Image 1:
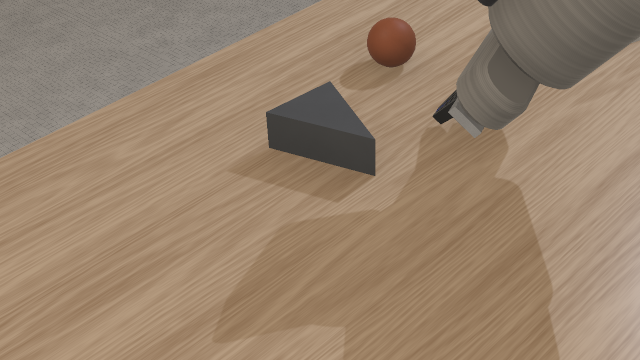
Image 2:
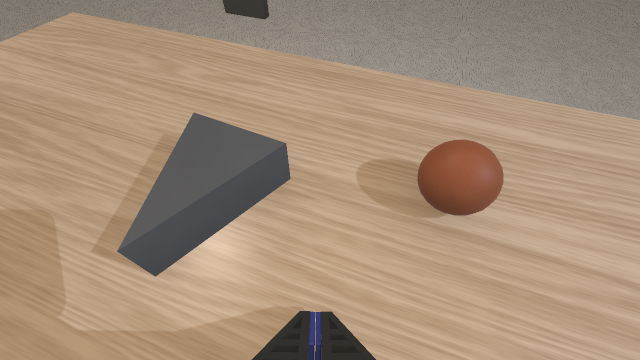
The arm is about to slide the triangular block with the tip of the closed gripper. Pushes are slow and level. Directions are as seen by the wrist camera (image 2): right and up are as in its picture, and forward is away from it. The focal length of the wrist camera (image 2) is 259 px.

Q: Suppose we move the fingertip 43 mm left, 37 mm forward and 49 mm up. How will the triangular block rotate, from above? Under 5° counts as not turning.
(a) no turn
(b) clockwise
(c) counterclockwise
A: c
